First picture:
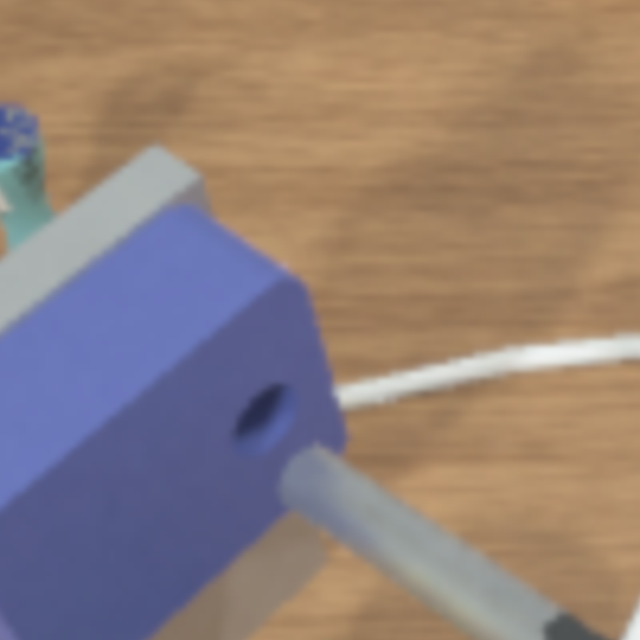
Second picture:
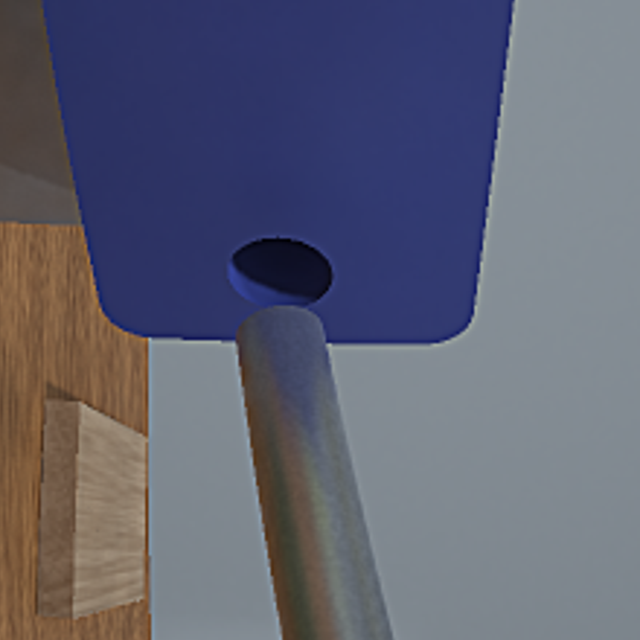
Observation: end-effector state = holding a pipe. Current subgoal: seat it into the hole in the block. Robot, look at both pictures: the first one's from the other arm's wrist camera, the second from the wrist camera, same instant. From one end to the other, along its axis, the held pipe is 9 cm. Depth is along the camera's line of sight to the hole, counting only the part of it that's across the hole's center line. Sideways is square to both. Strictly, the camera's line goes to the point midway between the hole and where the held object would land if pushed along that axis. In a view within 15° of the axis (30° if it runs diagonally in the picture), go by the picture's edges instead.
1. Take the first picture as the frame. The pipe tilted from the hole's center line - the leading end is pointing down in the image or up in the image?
Down
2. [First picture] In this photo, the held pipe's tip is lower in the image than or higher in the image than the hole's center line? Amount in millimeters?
Lower, 3.5 mm
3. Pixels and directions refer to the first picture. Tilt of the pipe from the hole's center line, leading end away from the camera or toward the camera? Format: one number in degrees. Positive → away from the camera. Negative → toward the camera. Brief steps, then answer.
If it were straight, the pipe would be seen about 60° from end-on
It's seen about 50° from end-on
Its rear end leans 60 - 50 = 10° toward the camera, so its leading end points away from the camera
Answer: +10
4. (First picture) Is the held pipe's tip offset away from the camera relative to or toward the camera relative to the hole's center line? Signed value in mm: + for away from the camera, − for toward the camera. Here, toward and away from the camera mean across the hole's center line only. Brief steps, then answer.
The first picture: leading end at [306, 477], hole at [265, 421]
The second picture: leading end at [279, 335], hole at [280, 274]
Let g be the gap along the axis, d the offset away from the first picture's camera, and s the offset downward in the first picture
s ≈ 3.5 mm
In the first picture it looks 11.4 mm out along the axis: 0.84 g + 0.54 d = 11.4
In the second picture it looks 0.5 mm across the axis (right is positive): -0.91 d - 0.41 s = 0.5
Solving: g = 14.9 mm, d = -2.1 mm
Answer: -2.1
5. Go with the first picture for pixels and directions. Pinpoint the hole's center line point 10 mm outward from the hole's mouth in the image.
[304, 450]
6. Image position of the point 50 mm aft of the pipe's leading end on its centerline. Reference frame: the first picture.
[508, 617]
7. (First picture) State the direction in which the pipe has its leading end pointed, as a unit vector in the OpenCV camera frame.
[-0.72, -0.43, 0.54]
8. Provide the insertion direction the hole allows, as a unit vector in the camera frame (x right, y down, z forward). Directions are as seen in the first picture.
[-0.76, -0.52, 0.39]
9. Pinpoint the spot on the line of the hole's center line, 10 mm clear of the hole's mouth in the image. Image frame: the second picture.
[276, 326]
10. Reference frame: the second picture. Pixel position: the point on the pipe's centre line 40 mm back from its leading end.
[329, 596]
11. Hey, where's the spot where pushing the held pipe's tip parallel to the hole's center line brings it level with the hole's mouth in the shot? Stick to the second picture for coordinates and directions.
[285, 256]
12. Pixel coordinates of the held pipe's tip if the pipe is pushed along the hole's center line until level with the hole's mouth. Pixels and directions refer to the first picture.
[248, 432]
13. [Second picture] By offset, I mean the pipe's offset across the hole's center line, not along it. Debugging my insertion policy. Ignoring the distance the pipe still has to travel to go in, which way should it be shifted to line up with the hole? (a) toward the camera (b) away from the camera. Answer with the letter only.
b
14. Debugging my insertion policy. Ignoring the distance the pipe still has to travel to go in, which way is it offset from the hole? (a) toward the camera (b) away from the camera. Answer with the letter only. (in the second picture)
a
